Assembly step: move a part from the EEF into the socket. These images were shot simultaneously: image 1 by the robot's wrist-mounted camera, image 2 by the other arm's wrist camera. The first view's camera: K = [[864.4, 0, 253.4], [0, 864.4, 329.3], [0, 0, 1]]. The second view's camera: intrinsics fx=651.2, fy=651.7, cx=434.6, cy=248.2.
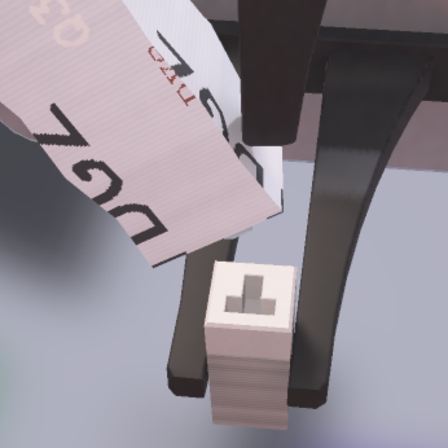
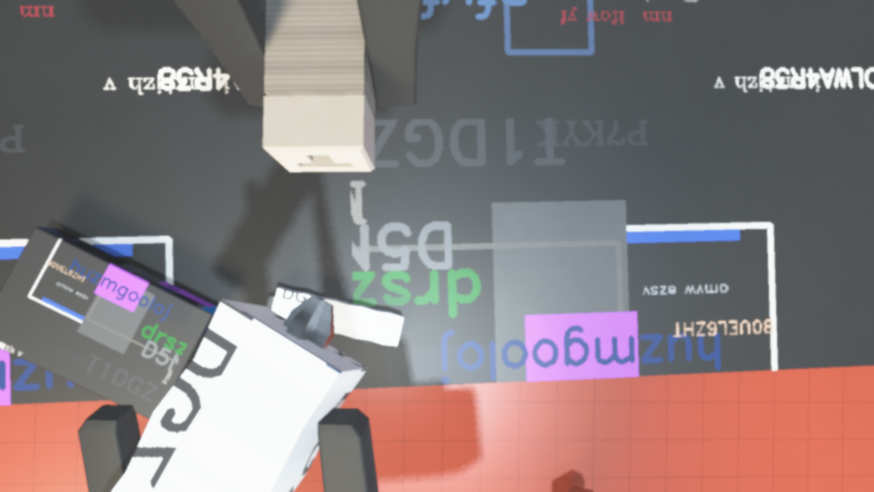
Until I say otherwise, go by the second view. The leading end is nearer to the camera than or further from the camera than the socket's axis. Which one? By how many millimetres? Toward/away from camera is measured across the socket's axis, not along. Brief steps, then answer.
The second view: leading end at (321, 299), socket at (322, 162)
The first view: leading end at (242, 226), socket at (251, 293)
Let g be the gap along the axis, d the offset away from the second view's camera, and s the offset to the right in the second view
s ≈ 0.1 mm
In the second view it looks 15.8 mm out along the axis: 0.97 g + 0.23 d = 15.8
In the first view it looks 7.2 mm out along the axis: 0.63 g - 0.74 d - 0.23 s = 7.2
Solving: g = 15.5 mm, d = 3.4 mm
Answer: further, 3.4 mm
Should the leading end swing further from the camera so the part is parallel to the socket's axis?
yes
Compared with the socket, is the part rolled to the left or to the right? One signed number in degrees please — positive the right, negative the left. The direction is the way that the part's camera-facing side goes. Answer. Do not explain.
-6
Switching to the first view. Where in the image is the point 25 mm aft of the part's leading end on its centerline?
(97, 48)
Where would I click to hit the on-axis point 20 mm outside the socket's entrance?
(250, 174)
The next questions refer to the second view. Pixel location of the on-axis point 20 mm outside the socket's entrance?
(320, 340)
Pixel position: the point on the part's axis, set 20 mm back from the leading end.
(231, 451)
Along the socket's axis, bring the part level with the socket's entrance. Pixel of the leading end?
(323, 168)
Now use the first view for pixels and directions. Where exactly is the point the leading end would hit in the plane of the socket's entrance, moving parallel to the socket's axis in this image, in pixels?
(244, 314)
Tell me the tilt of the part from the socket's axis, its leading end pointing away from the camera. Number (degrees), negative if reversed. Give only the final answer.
-4
